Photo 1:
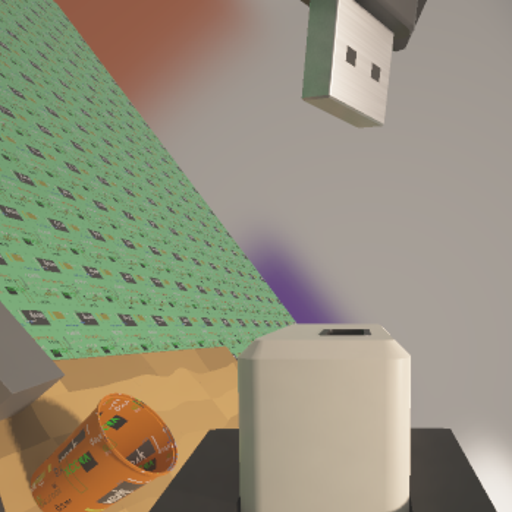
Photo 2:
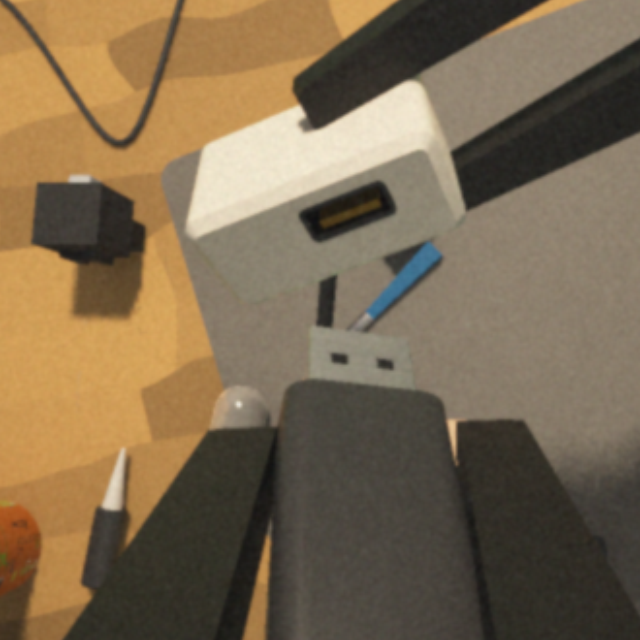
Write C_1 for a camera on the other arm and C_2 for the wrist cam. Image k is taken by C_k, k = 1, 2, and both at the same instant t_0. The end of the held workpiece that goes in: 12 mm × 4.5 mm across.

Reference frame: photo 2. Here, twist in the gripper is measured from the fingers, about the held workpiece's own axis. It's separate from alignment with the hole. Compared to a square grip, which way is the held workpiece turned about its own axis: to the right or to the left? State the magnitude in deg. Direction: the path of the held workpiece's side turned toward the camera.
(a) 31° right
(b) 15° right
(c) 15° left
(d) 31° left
b

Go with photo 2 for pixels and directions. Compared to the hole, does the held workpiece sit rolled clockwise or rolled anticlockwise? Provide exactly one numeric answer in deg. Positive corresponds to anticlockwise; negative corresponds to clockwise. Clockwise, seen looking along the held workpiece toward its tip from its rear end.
-36

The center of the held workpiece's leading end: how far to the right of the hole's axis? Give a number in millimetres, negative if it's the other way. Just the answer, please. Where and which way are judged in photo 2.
0

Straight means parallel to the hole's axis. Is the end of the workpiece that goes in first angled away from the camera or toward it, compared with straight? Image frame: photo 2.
away

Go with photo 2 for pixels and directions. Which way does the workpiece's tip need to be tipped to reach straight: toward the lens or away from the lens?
Toward the lens, by 7°.
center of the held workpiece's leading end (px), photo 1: [344, 114]
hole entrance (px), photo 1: [345, 332]
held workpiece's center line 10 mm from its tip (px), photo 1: [352, 30]
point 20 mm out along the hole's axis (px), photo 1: [345, 178]
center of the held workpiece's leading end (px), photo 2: [356, 345]
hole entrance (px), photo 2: [348, 212]
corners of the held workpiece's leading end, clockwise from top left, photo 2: [310, 324], [408, 337], [400, 365], [304, 353]
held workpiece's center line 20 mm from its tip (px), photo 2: [365, 471]
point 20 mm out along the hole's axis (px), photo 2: [353, 301]
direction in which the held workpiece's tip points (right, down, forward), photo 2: [-0.12, -0.61, 0.79]
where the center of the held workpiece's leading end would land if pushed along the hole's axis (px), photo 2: [348, 212]
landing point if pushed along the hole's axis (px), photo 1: [345, 332]

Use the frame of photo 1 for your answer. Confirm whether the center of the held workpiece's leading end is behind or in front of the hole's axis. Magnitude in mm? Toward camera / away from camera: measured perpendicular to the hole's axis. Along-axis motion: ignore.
0 mm
